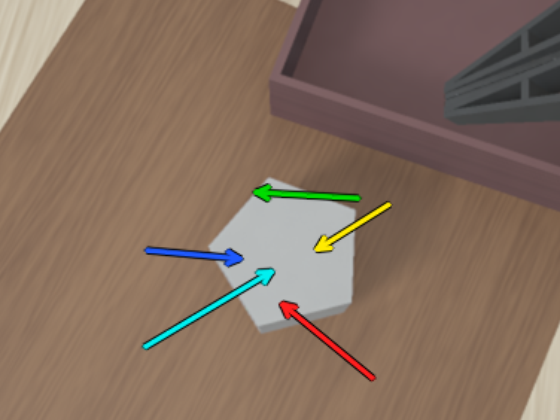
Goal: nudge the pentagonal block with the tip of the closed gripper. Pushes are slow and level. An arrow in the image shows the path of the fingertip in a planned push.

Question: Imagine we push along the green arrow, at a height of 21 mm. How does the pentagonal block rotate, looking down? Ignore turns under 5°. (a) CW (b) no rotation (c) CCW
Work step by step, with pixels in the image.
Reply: The push goes from (358, 198) to (256, 192).
In the image, it goes mostly left.
The center of mass is at (288, 259).
The push's line passes above the center of mass.
Pushing left, above the center of mass, turns it counterclockwise.
Answer: c
